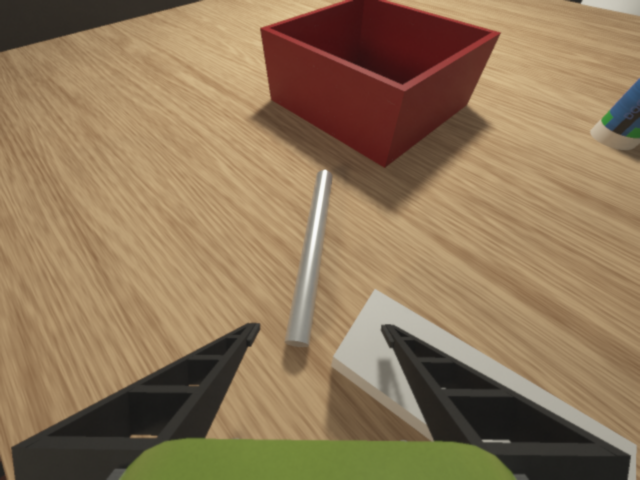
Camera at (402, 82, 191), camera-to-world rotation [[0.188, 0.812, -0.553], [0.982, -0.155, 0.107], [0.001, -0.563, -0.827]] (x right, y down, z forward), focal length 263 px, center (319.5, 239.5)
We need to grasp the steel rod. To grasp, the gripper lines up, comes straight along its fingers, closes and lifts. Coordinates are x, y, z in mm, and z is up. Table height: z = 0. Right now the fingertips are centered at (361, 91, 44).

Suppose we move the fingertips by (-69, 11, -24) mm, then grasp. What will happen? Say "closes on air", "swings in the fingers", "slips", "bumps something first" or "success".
closes on air

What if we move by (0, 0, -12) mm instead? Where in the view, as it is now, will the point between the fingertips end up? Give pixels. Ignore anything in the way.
(320, 332)

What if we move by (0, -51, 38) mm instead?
(198, 323)

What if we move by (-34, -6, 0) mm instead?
(301, 273)

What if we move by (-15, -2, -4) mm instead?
(311, 303)

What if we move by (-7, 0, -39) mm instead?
(318, 333)

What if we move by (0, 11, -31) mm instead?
(336, 337)

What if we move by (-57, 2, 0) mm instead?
(306, 241)
